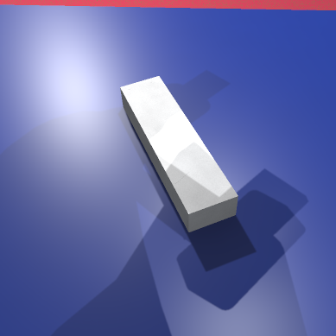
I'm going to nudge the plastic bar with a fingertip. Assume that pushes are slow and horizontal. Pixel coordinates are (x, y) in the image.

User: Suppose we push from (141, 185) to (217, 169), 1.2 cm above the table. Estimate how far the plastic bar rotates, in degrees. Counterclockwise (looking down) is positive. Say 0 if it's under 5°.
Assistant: 34
